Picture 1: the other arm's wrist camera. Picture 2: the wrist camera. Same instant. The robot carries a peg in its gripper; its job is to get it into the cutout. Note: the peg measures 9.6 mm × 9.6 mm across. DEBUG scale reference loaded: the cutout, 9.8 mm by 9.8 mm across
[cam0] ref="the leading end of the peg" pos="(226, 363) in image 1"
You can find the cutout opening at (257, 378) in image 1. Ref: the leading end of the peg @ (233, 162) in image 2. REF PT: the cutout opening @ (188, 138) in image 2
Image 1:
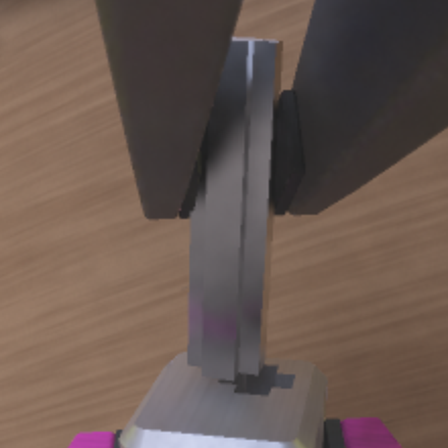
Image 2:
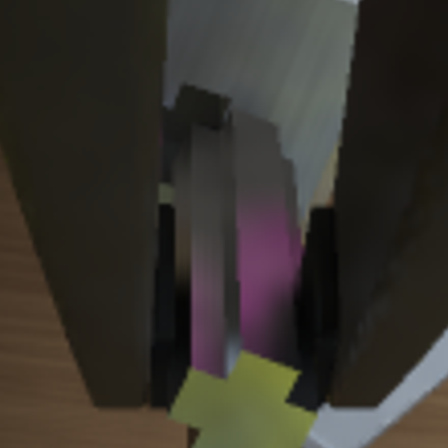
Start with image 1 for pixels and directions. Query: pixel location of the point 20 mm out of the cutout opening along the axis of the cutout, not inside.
(259, 231)
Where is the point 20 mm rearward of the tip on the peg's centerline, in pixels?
(232, 217)
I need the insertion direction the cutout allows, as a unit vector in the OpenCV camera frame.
[0.00, 0.91, 0.42]
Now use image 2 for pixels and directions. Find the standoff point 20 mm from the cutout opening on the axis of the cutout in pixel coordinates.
(195, 248)
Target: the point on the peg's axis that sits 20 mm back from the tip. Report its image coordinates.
(237, 268)
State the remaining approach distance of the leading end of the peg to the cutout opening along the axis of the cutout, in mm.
1.8 mm
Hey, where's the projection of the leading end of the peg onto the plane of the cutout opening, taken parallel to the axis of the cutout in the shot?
(232, 153)
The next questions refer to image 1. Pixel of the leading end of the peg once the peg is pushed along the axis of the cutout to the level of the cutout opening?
(226, 376)
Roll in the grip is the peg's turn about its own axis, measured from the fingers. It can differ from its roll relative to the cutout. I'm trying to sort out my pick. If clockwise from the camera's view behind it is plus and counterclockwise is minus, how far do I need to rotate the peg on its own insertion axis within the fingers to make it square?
-22°
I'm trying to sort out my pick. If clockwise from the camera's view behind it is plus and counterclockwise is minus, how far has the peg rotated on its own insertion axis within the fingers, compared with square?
22°
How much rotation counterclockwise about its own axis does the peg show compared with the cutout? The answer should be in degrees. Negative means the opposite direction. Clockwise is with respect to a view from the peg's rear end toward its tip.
-3
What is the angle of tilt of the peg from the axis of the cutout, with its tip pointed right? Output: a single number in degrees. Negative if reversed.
-2
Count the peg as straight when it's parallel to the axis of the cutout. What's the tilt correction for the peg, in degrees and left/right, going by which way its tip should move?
2° right
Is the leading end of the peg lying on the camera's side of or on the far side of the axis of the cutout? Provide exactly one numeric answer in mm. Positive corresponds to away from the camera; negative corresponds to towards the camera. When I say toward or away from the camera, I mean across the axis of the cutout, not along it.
0.8
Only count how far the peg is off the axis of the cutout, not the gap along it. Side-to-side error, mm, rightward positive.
-4.1 mm
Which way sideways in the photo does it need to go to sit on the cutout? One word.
right
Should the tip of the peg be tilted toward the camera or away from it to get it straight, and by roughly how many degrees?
Toward the camera, 2°
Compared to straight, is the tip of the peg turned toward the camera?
No
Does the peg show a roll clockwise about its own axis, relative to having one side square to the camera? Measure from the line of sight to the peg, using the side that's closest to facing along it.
Yes
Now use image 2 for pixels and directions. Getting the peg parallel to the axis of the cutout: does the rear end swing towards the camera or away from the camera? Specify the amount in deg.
2° away
